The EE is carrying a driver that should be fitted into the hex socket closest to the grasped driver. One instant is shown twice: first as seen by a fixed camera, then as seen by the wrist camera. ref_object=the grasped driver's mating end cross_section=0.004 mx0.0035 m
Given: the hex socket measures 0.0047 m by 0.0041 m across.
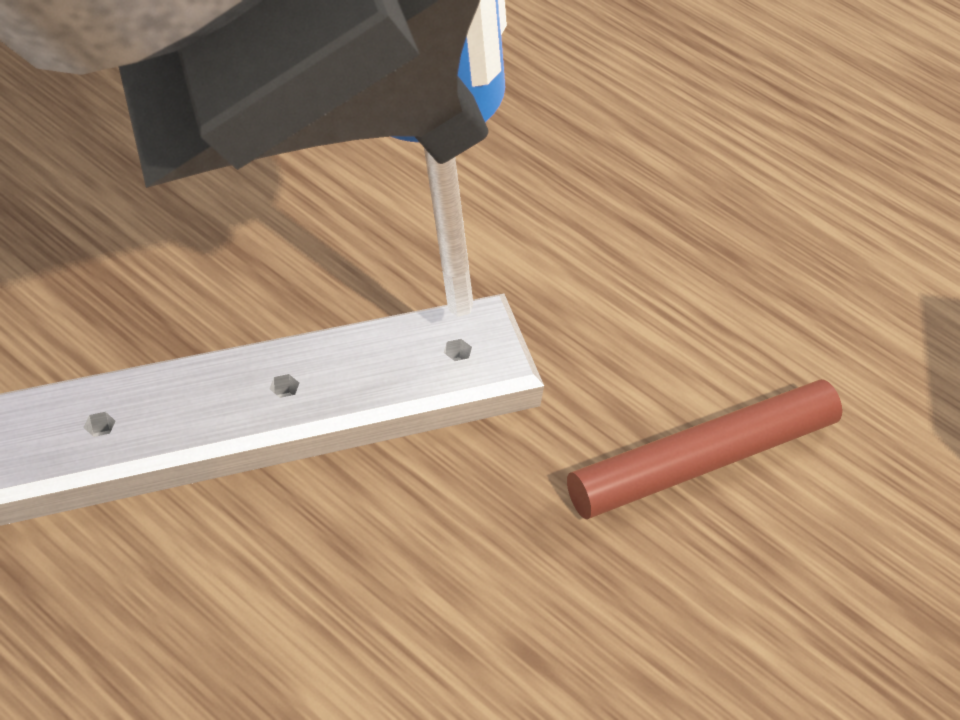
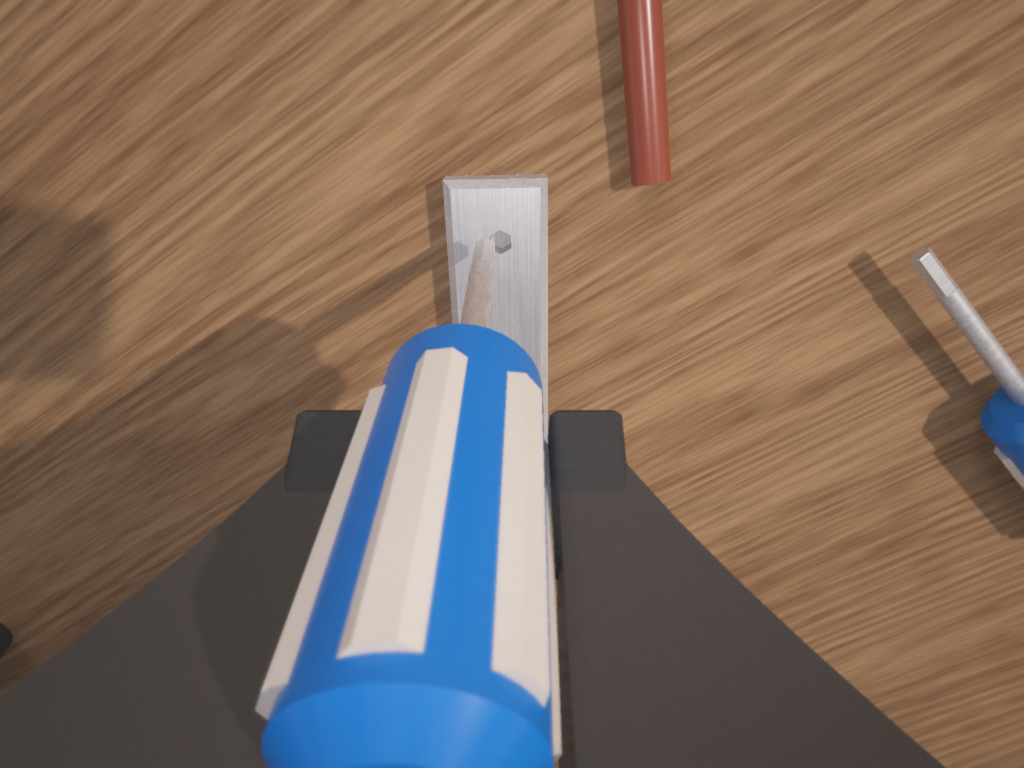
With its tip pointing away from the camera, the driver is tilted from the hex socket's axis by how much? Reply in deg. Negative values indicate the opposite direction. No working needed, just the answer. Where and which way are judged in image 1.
2.7
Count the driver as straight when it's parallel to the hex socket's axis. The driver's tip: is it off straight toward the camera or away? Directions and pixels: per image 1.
Away, by 2.7°.
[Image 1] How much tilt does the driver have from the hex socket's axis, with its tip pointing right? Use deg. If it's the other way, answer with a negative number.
8.7
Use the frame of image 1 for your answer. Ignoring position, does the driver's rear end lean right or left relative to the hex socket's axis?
Left
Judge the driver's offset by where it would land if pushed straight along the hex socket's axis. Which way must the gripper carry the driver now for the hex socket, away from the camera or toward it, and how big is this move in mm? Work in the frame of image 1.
Toward the camera, 2.6 mm.
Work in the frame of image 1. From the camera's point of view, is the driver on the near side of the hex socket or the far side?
The far side.
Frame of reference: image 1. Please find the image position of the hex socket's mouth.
(457, 349)
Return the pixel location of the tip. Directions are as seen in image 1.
(461, 307)
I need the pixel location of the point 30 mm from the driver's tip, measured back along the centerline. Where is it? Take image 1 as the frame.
(442, 173)
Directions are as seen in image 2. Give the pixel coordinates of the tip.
(485, 247)
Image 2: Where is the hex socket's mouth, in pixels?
(500, 242)
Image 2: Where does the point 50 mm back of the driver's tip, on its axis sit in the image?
(460, 414)
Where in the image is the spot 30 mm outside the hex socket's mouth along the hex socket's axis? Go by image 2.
(494, 287)
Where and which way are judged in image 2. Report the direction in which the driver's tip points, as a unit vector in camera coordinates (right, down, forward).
[0.01, -0.57, 0.82]
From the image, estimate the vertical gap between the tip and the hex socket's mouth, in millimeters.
7.2 mm
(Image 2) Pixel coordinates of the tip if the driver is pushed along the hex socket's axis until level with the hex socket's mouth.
(487, 238)
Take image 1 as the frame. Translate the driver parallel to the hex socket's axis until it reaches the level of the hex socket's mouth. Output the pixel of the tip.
(457, 337)
